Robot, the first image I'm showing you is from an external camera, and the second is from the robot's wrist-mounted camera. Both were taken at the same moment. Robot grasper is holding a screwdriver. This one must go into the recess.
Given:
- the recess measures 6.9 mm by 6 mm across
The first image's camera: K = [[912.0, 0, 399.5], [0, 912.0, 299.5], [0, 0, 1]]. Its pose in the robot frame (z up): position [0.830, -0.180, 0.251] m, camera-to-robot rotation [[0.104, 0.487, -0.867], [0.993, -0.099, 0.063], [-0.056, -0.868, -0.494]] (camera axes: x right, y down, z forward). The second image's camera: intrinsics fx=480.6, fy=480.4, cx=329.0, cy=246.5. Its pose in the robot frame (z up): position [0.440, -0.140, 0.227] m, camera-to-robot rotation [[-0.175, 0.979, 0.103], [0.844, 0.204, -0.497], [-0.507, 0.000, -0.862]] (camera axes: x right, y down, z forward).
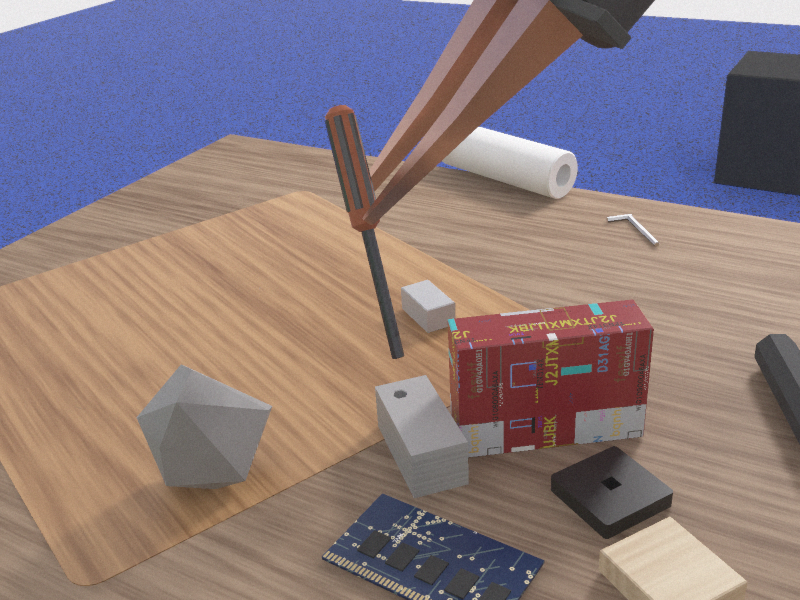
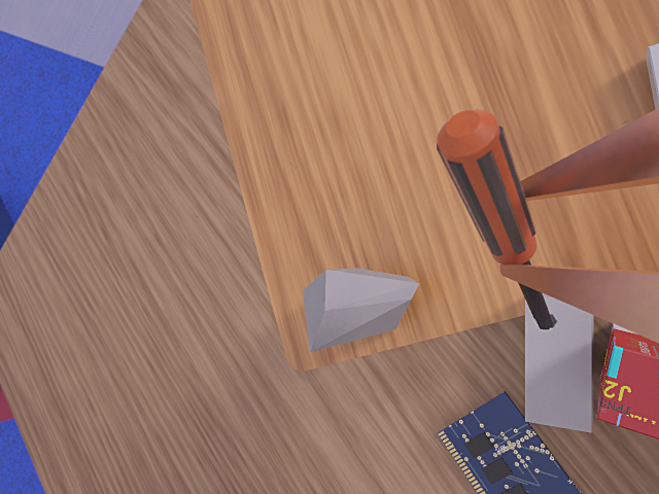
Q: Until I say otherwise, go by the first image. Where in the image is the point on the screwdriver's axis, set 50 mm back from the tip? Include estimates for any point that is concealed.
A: (373, 253)
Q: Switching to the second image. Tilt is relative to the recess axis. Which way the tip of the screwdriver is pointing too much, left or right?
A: It points too much to the right.
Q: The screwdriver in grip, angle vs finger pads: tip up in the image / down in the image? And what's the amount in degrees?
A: down, 29.0°
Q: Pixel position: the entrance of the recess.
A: (548, 321)
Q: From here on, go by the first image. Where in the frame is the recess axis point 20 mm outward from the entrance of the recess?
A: (397, 358)
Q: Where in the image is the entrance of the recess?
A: (399, 393)
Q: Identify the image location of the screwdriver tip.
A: (398, 357)
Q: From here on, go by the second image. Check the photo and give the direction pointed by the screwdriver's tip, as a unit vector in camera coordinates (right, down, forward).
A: [0.48, 0.48, 0.73]
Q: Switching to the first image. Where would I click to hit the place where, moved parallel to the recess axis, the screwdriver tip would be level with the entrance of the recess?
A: (400, 391)
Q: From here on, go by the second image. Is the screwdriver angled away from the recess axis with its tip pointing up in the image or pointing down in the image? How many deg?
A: down, 29.0°
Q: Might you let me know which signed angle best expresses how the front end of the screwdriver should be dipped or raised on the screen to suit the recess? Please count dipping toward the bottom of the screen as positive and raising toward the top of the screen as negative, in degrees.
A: -29.0°
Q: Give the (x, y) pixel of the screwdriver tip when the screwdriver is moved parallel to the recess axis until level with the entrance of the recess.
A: (550, 317)
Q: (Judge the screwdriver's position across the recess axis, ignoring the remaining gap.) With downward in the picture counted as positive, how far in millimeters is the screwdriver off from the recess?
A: -1.6 mm
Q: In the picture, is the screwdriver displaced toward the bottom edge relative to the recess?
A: No
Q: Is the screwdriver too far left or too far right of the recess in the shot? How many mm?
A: Right, 0.9 mm
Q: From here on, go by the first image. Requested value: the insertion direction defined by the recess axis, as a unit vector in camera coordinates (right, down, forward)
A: [0.06, 0.87, 0.49]
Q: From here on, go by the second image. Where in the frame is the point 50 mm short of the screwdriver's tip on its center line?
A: (521, 267)
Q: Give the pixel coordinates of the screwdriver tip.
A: (545, 323)
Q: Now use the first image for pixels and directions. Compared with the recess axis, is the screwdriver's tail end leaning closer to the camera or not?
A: no
